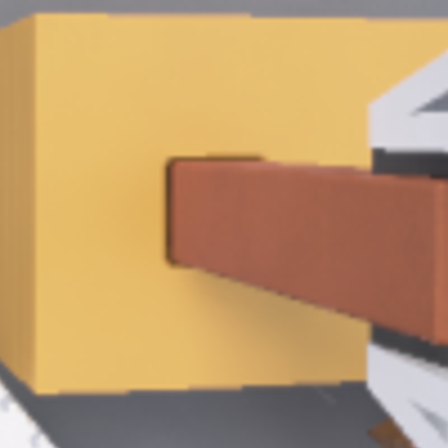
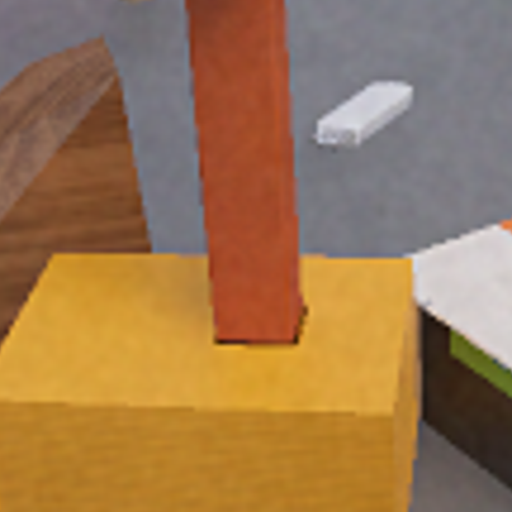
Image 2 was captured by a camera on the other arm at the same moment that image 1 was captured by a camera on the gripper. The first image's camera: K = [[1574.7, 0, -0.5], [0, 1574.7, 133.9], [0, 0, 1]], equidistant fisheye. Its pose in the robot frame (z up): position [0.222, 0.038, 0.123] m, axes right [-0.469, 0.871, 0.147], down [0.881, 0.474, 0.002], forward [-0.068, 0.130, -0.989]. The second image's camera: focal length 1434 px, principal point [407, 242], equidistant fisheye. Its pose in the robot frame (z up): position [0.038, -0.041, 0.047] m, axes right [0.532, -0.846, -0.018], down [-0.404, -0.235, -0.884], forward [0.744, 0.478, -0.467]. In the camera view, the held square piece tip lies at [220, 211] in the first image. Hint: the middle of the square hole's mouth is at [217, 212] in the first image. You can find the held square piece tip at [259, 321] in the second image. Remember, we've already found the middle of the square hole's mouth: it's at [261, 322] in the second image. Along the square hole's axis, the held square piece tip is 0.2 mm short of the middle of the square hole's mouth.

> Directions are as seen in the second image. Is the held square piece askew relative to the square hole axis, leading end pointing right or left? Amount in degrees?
0 degrees
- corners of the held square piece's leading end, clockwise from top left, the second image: [228, 301], [303, 302], [293, 343], [214, 341]
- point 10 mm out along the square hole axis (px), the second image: [257, 271]
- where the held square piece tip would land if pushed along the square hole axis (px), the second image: [260, 322]
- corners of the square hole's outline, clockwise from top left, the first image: [166, 159], [267, 159], [267, 263], [166, 265]
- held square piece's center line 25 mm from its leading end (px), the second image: [249, 190]
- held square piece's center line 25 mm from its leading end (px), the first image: [279, 222]
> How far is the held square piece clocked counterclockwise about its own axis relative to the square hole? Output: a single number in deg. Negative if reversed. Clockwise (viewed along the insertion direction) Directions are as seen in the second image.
0
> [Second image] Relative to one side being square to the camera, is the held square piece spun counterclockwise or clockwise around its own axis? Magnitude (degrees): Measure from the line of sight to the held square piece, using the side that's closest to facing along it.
Can't tell exactly from this view: probably between 20 degrees clockwise and 8 degrees counterclockwise. A closer look or another angle would help.
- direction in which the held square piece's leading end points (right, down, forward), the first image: [-0.15, 0.00, 0.99]
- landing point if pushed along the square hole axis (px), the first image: [219, 211]
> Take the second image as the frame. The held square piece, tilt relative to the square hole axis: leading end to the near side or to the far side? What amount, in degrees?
0 degrees
